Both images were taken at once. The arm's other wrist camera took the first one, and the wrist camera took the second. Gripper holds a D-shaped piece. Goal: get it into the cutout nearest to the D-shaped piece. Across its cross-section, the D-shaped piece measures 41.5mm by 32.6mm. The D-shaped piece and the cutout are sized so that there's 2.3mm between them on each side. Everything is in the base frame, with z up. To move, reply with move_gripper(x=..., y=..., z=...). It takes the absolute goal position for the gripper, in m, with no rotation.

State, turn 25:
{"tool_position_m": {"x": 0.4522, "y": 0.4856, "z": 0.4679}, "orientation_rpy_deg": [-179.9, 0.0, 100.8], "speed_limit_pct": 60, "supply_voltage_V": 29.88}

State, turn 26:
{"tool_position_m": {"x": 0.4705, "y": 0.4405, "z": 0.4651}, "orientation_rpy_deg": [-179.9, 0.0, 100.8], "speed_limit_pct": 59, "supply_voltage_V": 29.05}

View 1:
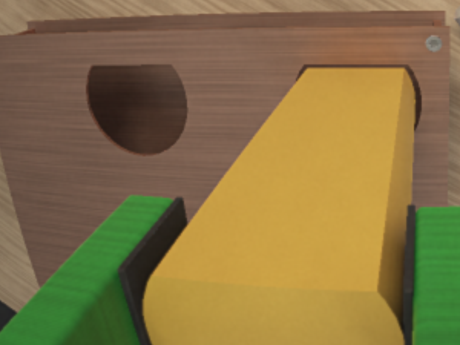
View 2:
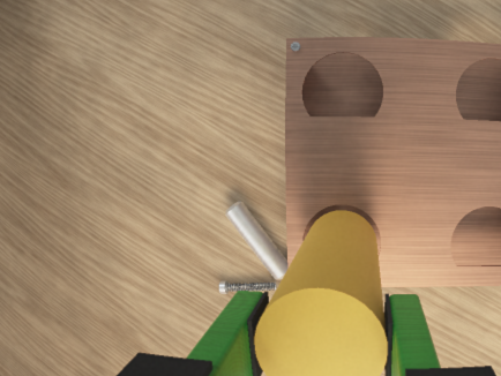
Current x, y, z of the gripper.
{"x": 0.4705, "y": 0.4405, "z": 0.4651}

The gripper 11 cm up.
move_gripper(x=0.4705, y=0.4405, z=0.5751)
